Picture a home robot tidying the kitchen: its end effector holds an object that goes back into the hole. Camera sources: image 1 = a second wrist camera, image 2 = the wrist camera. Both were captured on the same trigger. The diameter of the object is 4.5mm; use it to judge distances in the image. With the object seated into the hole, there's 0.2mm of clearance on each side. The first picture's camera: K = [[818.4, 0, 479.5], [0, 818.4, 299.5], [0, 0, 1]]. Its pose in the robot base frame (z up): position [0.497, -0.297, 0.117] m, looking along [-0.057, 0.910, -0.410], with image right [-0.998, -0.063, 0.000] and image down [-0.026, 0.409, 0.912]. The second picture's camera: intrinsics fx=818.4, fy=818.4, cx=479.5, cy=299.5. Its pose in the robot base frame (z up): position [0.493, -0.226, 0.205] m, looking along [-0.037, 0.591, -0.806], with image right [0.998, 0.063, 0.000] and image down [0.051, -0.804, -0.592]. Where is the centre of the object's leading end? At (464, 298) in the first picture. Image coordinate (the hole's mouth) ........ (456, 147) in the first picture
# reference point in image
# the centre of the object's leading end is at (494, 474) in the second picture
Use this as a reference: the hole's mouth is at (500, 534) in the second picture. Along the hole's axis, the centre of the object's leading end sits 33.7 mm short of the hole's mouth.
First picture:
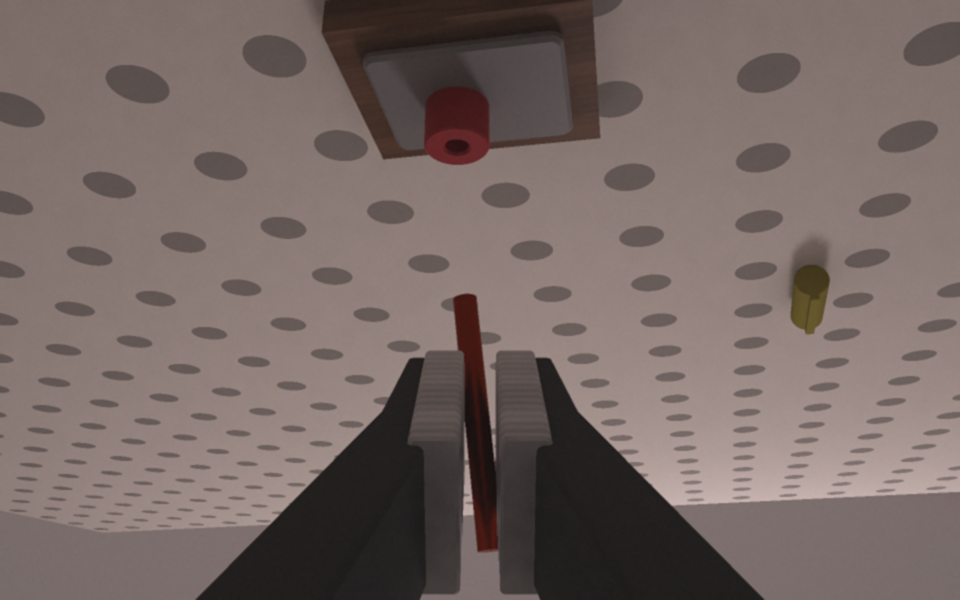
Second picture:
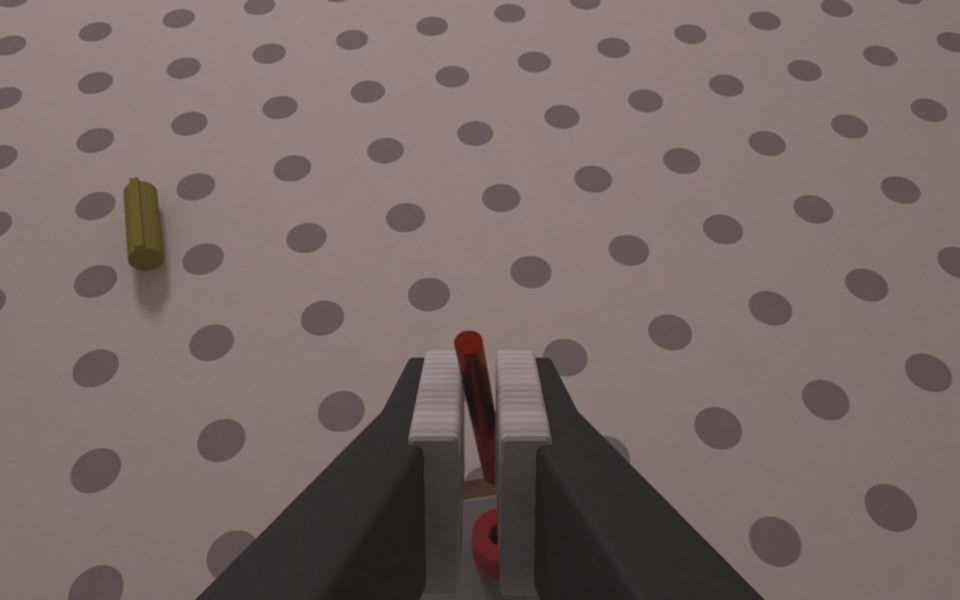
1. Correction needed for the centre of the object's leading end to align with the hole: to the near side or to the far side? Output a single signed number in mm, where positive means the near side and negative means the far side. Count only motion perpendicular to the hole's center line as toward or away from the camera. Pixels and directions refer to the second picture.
-0.3

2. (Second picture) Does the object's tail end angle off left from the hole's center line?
yes

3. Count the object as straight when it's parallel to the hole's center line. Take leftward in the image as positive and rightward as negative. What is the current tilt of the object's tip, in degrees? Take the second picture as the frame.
-6°

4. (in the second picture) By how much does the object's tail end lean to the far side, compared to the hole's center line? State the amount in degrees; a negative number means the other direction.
2

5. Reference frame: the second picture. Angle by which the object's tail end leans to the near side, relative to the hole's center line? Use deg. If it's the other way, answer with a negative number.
-2
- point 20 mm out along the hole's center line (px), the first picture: (455, 234)
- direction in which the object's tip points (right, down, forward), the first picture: [-0.10, -0.92, 0.38]
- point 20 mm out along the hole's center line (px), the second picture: (502, 500)
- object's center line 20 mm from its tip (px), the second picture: (484, 423)
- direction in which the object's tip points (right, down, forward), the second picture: [0.10, 0.61, 0.78]
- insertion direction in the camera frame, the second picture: [0.00, 0.59, 0.81]
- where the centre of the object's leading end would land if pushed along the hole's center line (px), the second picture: (492, 535)
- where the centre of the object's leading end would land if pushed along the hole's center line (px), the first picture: (466, 147)

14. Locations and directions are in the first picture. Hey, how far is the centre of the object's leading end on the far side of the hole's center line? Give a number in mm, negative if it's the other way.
-0.3
